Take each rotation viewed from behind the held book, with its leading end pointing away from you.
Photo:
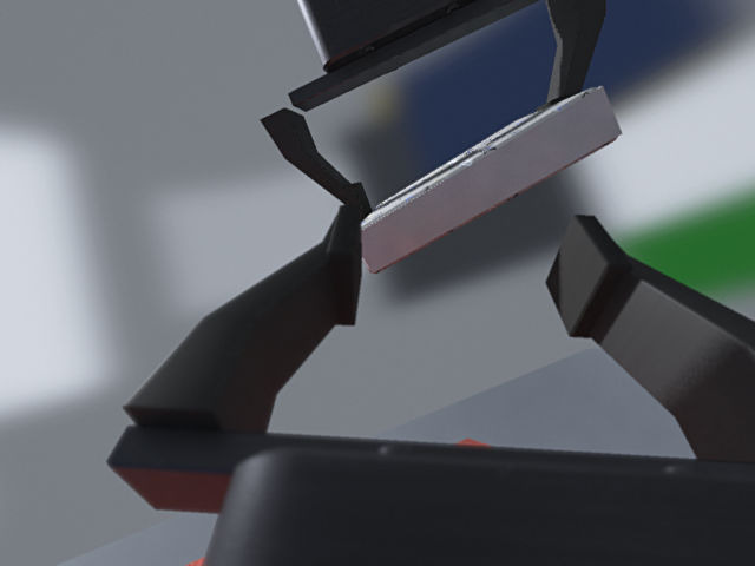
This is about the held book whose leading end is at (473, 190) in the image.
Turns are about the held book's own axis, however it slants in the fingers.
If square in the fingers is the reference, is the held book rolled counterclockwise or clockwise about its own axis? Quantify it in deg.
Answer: Clockwise, 10 degrees
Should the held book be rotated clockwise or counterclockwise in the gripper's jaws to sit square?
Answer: Counterclockwise
